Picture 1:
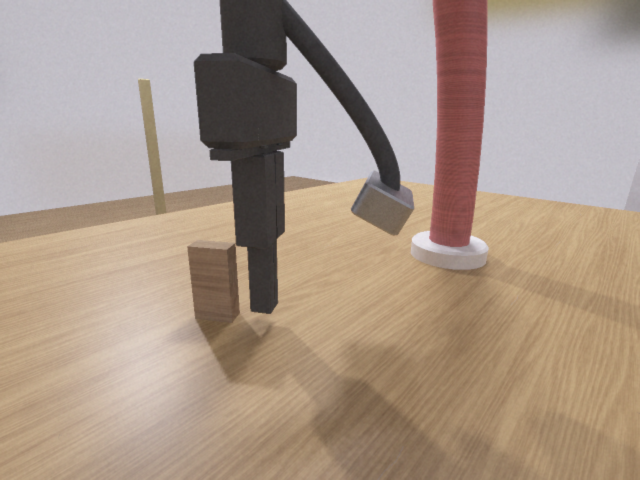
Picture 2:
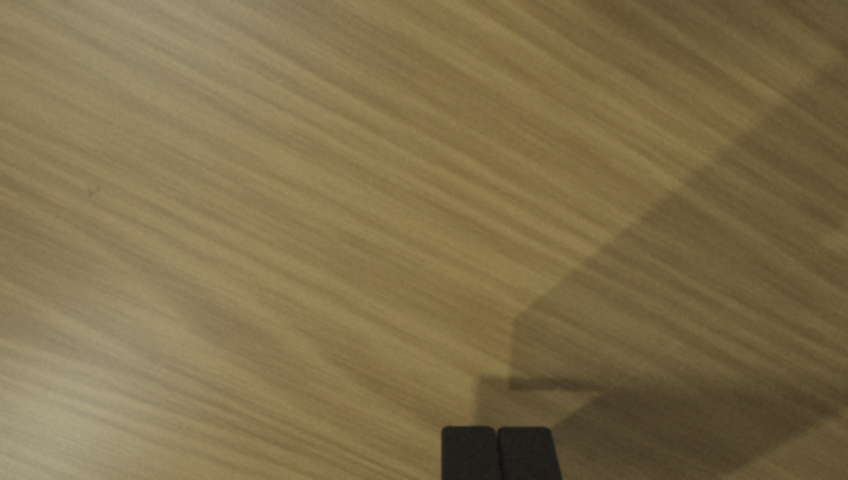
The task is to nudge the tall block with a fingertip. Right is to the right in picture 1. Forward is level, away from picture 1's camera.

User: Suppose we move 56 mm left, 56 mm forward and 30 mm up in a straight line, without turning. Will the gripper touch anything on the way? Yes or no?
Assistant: Yes
